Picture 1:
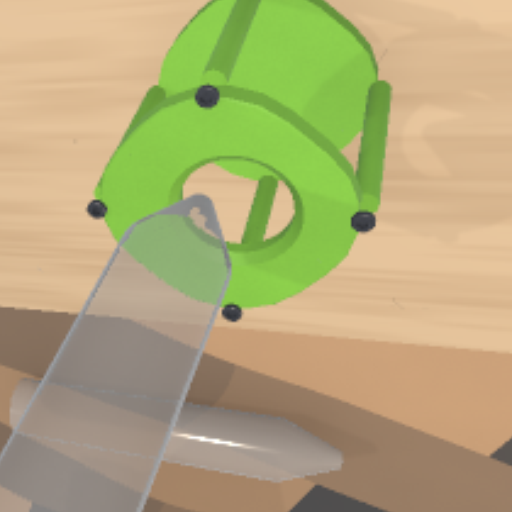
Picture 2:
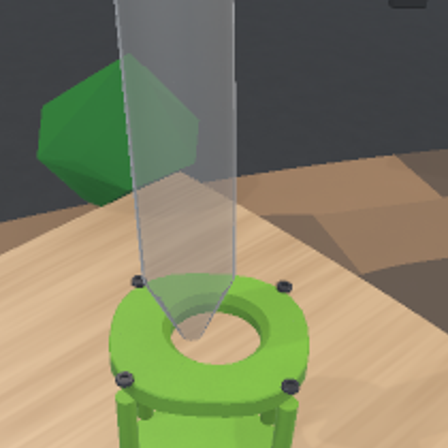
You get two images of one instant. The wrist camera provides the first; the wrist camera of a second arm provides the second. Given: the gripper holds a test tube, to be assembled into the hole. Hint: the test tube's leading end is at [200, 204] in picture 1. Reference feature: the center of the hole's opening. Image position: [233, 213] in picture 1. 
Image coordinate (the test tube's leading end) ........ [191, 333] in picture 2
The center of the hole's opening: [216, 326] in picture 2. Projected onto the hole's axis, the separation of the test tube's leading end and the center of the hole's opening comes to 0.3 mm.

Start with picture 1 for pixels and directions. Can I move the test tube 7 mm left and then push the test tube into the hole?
No. That move goes the wrong way. Tilt the test tube's tail end 3° right, pivoting on its leading end. Shift the test tube 7 mm right. Then slide it straight in.
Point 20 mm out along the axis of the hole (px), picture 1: [213, 275]
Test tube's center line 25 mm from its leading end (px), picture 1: [165, 280]
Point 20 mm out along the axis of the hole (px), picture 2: [218, 262]
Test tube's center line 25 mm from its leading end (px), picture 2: [187, 252]
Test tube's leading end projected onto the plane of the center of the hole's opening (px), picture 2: [191, 334]
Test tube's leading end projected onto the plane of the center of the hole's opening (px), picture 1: [200, 204]
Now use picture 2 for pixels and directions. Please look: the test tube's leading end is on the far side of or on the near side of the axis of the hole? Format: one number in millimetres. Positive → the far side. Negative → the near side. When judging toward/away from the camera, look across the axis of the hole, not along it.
-3
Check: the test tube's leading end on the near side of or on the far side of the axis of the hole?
Near side
